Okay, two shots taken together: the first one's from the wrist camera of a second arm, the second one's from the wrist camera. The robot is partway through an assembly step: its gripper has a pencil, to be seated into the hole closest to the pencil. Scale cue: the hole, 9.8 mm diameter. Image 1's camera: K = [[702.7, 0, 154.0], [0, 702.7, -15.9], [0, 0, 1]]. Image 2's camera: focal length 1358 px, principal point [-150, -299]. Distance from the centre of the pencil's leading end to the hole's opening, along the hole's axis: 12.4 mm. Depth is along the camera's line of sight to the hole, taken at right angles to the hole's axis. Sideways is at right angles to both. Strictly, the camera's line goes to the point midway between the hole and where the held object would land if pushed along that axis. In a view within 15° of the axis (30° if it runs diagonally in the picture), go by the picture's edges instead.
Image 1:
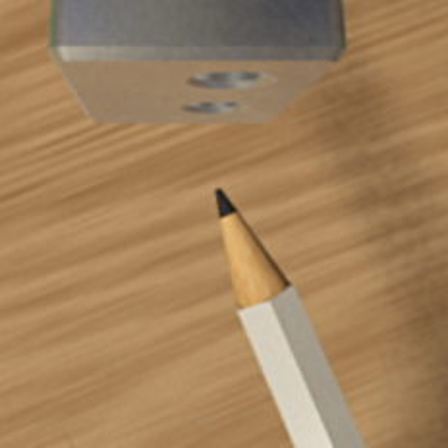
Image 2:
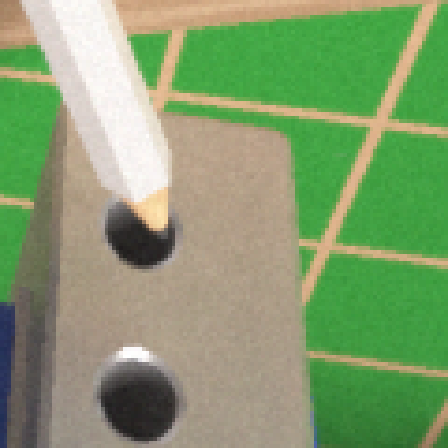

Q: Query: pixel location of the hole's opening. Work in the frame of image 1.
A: [216, 108]
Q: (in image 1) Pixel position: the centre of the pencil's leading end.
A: [217, 188]
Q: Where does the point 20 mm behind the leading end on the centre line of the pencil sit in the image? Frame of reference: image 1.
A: [279, 331]
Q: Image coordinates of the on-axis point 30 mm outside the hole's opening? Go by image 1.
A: [222, 320]
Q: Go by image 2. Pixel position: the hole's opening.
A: [141, 228]
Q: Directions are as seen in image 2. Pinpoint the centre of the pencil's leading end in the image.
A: [163, 236]
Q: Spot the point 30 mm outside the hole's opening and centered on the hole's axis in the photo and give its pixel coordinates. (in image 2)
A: [185, 115]
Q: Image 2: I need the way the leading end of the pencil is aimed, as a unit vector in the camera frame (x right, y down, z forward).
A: [0.35, 0.76, 0.55]
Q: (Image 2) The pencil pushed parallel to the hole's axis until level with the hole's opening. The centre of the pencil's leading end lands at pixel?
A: [146, 278]
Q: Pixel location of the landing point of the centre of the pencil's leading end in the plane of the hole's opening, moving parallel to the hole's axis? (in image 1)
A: [215, 100]
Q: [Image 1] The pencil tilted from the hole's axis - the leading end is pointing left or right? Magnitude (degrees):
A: 23 deg left
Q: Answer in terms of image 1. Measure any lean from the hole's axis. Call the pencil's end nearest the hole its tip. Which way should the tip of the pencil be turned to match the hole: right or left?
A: Right
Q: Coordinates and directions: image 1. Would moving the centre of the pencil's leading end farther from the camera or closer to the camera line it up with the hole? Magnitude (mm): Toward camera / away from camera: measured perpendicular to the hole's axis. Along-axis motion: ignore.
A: 6.8 mm farther
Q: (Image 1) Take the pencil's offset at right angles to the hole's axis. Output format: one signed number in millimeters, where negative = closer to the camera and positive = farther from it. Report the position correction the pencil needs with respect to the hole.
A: 6.8
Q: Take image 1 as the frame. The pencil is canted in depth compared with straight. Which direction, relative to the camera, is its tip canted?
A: Toward the camera
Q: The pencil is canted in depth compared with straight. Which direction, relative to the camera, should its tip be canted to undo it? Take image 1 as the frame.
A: Away from the camera
